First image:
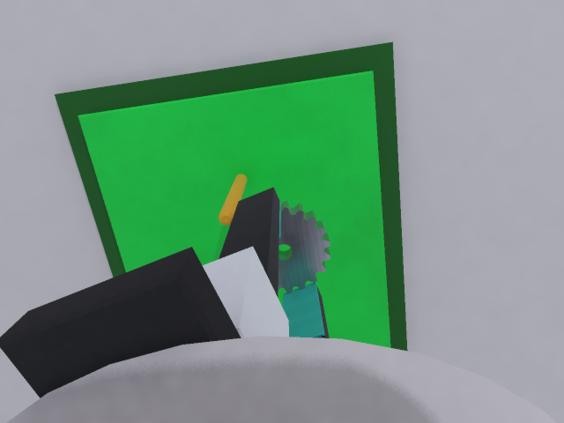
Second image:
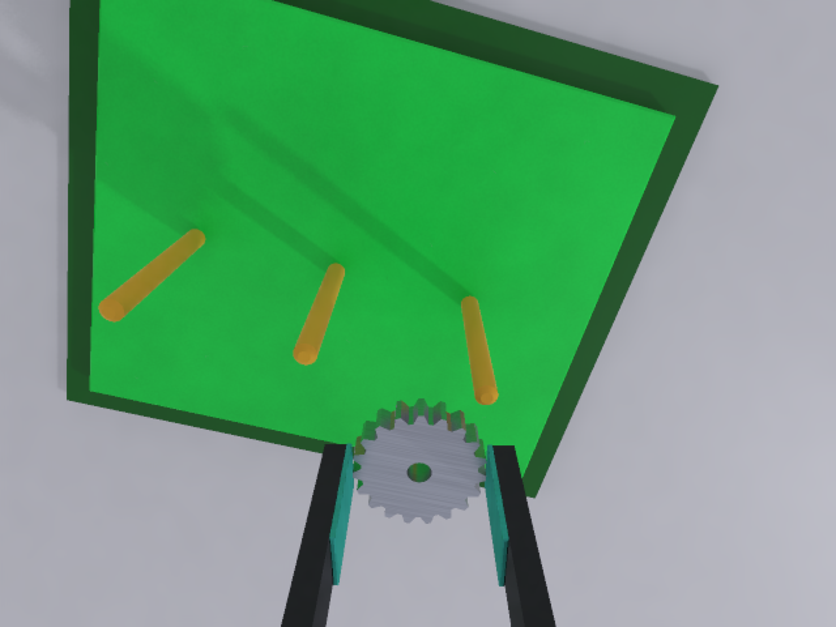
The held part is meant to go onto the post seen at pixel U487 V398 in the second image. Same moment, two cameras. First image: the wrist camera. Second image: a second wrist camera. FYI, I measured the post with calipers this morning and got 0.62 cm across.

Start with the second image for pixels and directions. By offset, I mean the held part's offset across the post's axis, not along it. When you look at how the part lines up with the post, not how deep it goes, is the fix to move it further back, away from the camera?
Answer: No
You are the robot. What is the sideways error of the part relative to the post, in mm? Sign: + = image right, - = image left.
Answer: -19 mm
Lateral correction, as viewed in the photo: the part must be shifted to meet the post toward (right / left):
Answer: Right
